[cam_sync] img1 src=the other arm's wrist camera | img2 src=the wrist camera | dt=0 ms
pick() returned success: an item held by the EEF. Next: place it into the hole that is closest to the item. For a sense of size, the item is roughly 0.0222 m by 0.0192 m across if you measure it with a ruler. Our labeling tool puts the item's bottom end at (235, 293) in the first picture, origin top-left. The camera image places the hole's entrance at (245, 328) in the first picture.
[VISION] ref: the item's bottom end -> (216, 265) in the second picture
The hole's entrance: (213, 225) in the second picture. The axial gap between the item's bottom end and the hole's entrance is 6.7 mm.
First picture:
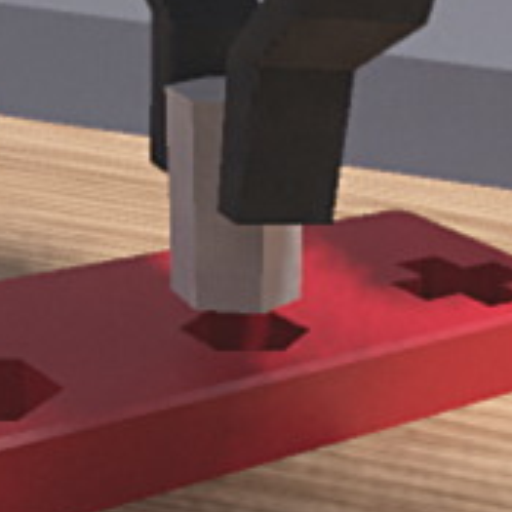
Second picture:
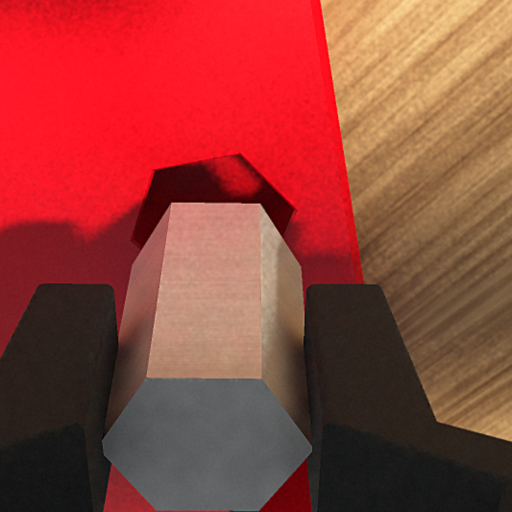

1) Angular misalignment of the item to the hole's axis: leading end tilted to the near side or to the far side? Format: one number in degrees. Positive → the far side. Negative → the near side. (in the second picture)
0

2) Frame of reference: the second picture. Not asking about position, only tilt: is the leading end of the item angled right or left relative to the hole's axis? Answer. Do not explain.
Right

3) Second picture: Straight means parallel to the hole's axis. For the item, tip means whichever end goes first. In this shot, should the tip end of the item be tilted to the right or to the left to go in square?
It should be tilted to the left.

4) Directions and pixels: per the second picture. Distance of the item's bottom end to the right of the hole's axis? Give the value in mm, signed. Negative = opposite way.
1

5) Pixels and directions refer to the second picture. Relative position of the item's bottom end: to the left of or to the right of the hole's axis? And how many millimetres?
Right, 1 mm

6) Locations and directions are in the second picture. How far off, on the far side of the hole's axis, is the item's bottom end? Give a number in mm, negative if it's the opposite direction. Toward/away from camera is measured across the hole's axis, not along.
2

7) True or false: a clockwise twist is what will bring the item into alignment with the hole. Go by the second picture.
False

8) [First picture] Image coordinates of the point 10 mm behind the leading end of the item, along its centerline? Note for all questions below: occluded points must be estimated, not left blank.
(235, 234)

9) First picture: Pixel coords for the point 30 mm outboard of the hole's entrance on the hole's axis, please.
(247, 151)

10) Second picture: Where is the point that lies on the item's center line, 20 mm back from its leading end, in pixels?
(210, 366)

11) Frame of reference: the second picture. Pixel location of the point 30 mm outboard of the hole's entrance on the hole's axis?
(211, 372)

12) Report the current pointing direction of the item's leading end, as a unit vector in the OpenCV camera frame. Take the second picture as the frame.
[-0.01, -0.58, 0.81]

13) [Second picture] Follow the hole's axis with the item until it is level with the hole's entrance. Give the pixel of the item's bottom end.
(216, 238)

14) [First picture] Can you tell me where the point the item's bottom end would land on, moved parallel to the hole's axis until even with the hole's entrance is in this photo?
(235, 330)

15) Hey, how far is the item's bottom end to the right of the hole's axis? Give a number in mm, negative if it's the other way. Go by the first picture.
-2

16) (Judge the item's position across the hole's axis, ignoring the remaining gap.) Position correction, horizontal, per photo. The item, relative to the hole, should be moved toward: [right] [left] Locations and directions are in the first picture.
Right

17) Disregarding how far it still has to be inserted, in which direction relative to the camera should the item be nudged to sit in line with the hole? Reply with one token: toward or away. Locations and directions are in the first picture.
away
